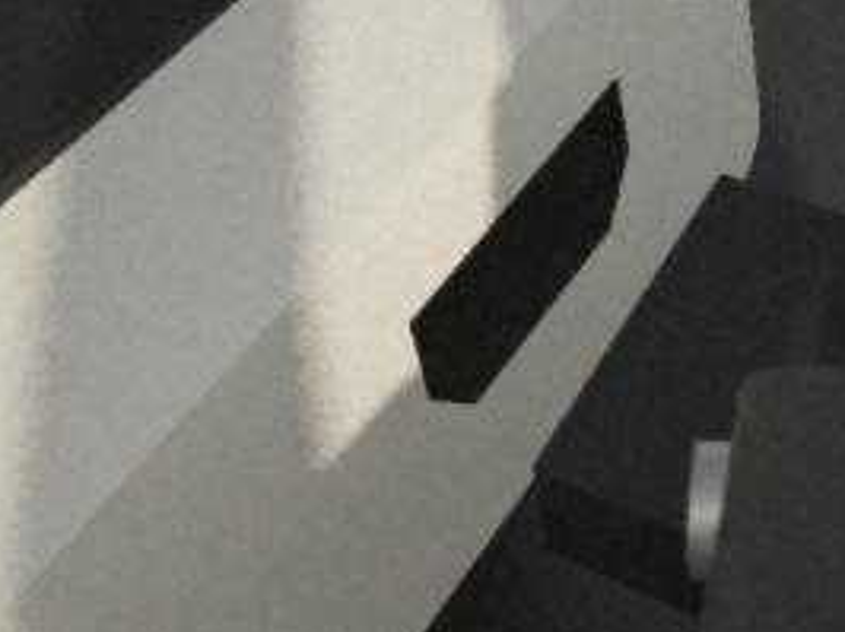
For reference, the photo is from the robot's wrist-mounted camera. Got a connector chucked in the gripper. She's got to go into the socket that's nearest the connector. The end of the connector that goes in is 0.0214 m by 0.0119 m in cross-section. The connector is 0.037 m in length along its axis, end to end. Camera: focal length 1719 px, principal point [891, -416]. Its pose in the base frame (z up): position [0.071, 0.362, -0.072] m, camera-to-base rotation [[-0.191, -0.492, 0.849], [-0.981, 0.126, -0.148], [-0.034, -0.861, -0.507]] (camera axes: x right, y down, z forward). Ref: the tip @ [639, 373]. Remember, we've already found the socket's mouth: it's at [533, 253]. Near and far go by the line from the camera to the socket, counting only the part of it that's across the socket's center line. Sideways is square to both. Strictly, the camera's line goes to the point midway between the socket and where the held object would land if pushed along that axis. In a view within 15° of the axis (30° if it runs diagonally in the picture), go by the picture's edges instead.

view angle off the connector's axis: 70 degrees
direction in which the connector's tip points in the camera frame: [-0.92, -0.19, 0.34]
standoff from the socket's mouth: 14.0 mm
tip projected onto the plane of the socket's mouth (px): [453, 285]
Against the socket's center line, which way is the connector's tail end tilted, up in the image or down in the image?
up
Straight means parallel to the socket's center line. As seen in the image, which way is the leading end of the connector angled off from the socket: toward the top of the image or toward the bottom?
bottom
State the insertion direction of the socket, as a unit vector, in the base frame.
[0.62, 0.79, 0.00]
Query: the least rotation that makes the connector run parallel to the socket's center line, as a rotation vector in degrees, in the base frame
[-1, 1, -4]
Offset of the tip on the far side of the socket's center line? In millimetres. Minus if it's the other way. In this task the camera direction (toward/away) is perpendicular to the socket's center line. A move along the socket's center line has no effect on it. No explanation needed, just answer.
-7.8
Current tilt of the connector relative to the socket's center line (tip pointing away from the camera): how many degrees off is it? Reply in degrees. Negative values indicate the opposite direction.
-3
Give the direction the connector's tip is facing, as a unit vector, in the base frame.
[0.55, 0.83, 0.02]
